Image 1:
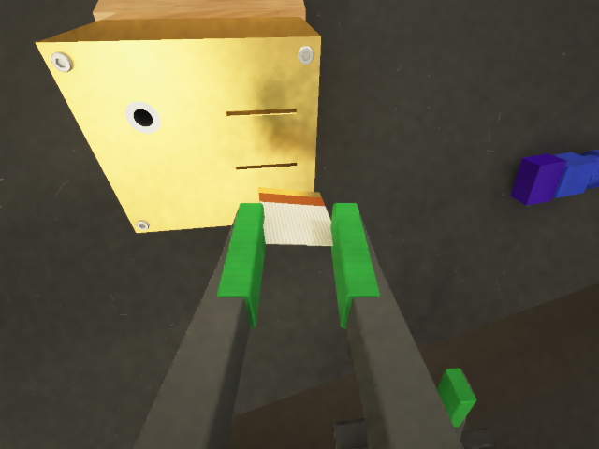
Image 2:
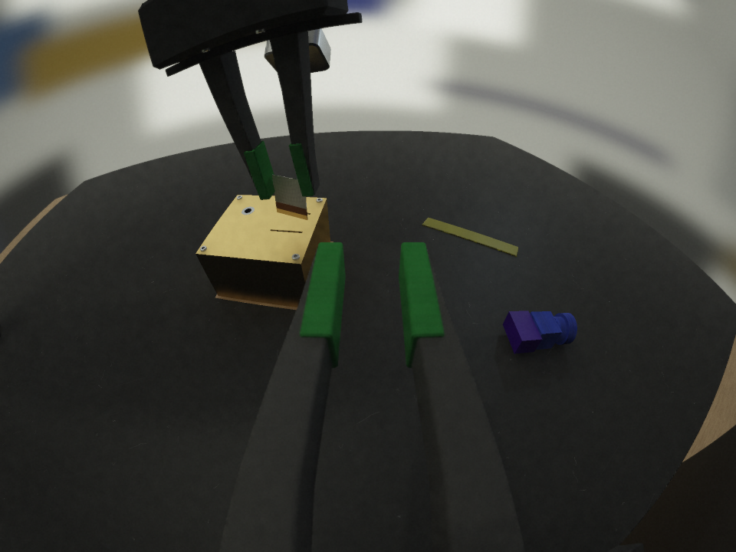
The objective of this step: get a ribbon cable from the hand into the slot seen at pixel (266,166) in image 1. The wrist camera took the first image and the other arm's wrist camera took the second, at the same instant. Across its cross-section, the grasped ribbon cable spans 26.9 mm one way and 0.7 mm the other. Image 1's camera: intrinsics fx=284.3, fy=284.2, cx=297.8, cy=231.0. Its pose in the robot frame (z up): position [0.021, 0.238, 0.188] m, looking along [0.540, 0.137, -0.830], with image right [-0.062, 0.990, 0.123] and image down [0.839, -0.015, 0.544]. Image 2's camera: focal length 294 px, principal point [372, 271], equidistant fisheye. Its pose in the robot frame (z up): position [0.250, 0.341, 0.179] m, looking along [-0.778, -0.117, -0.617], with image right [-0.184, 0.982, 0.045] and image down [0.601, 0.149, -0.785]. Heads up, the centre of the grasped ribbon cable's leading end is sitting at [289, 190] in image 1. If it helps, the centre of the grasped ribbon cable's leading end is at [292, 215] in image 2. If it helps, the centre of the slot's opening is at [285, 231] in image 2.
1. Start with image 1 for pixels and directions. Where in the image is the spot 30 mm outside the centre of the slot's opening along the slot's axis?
[270, 206]
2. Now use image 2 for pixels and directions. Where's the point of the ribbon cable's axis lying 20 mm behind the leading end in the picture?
[289, 193]
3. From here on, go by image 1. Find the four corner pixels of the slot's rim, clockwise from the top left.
[236, 167], [296, 163], [296, 166], [236, 170]
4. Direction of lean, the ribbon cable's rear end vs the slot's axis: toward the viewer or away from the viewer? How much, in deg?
0.3 degrees toward
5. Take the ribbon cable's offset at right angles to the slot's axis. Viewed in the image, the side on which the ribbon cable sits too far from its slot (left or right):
Right
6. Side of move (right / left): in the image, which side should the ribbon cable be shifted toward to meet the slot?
Left
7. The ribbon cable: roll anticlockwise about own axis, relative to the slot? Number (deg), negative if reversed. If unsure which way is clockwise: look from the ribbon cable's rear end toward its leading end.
-12.6
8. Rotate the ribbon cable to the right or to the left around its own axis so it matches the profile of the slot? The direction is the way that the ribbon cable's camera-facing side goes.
left
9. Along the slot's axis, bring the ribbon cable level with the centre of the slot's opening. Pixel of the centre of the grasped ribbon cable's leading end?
[285, 169]
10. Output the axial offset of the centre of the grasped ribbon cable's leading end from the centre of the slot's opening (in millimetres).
17.4
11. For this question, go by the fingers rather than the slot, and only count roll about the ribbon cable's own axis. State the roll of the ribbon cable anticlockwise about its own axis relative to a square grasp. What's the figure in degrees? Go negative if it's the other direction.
-12.6
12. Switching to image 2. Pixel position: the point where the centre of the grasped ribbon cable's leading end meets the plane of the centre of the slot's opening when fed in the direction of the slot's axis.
[295, 233]
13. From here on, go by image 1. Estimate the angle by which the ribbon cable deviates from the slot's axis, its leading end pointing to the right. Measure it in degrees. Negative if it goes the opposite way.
-3.1
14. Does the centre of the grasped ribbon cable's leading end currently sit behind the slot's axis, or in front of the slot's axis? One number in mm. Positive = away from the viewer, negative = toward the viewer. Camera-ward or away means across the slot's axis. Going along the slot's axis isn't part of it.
2.7
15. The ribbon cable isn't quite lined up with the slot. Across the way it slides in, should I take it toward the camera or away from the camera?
toward
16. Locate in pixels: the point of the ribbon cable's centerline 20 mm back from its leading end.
[297, 220]
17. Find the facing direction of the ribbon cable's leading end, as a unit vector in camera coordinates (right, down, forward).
[-0.18, -0.66, 0.73]
